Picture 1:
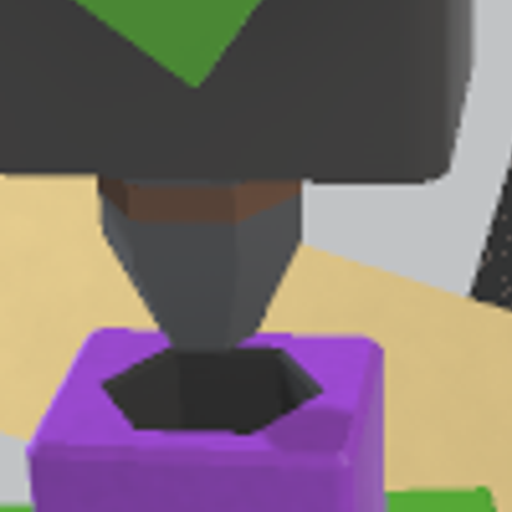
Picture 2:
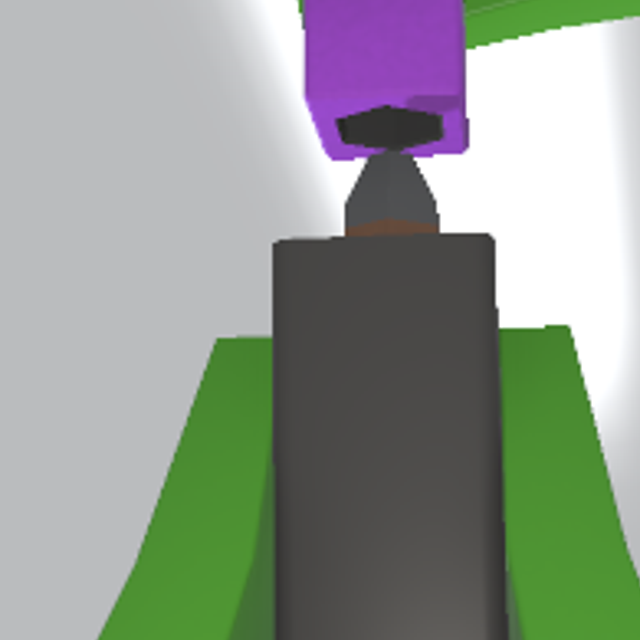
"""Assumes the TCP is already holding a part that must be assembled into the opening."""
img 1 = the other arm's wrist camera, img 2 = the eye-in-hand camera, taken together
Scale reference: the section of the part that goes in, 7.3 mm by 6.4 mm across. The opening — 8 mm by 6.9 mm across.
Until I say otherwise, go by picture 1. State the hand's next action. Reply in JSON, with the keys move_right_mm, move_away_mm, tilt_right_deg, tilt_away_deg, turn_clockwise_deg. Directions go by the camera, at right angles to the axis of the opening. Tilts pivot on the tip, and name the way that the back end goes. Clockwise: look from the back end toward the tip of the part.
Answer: {"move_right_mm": 0.0, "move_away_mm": 0.0, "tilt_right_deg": 0, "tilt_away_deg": 0, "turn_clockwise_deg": 0}
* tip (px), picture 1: (208, 333)
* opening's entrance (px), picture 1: (211, 387)
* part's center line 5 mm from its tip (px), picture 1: (200, 204)
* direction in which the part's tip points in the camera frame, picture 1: [0.01, 0.85, 0.53]
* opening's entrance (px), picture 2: (391, 129)
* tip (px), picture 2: (391, 159)
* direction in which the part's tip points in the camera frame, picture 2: [-0.03, -0.99, 0.16]
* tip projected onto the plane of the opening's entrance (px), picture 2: (391, 129)
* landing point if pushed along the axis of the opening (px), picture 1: (211, 387)
